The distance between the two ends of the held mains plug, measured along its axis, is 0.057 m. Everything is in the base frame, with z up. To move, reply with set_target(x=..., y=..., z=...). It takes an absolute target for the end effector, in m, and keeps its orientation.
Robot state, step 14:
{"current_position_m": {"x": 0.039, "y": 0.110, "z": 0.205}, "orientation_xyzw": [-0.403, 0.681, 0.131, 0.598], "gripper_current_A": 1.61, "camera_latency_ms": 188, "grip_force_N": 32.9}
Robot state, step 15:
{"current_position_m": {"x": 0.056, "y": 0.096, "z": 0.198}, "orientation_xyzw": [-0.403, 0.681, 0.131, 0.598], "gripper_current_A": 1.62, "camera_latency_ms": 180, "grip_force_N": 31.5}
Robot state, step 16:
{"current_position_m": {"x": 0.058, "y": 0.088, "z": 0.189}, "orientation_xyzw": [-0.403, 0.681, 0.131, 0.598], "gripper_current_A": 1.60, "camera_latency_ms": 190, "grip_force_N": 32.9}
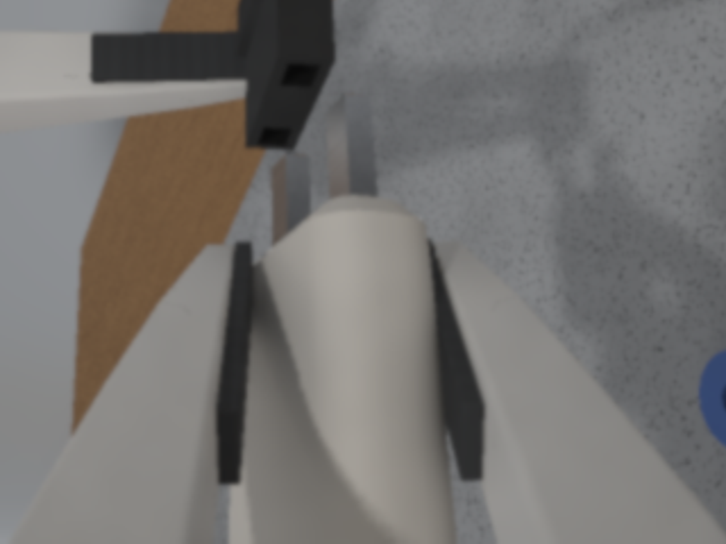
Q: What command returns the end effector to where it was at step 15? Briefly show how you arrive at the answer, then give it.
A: Now at {"x": 0.058, "y": 0.088, "z": 0.189}
Move by {"x": -0.002, "y": 0.008, "z": 0.009}
x: 0.058 - 0.002 = 0.056
y: 0.088 + 0.008 = 0.096
z: 0.189 + 0.009 = 0.198
Final answer: set_target(x=0.056, y=0.096, z=0.198)
